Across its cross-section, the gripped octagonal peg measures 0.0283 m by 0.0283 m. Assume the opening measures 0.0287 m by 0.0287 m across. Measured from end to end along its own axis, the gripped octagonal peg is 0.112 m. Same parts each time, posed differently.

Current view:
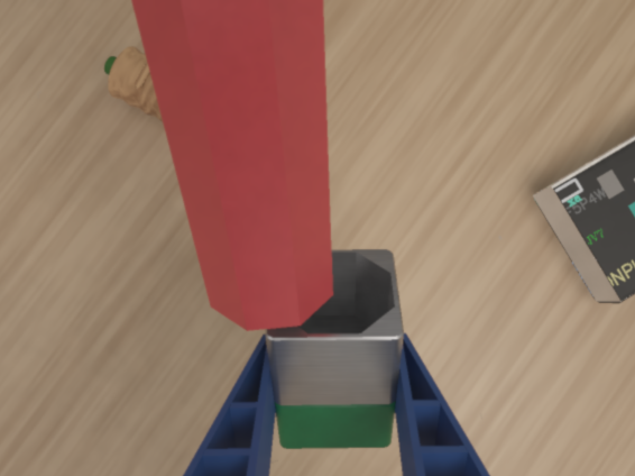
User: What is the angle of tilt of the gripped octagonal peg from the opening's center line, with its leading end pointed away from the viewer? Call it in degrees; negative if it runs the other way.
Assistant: +2
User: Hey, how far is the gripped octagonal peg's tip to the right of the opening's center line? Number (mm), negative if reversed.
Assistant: -15.0

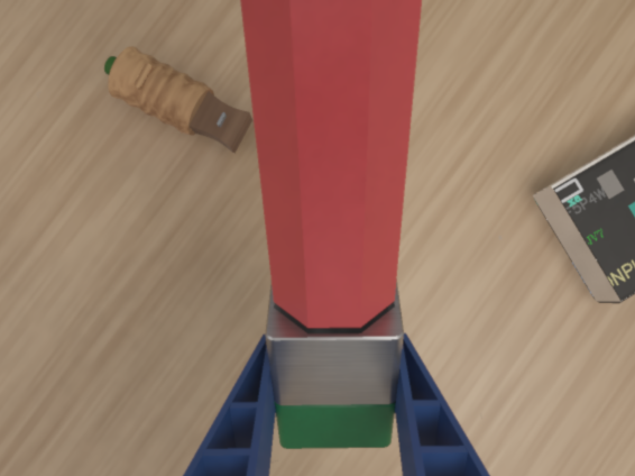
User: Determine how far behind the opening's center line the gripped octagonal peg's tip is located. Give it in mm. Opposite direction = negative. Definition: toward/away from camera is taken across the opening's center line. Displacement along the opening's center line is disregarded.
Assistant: -0.1
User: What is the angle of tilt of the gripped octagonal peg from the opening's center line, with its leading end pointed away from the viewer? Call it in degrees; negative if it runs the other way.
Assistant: 0
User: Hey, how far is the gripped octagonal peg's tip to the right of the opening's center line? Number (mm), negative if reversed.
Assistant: 0.0
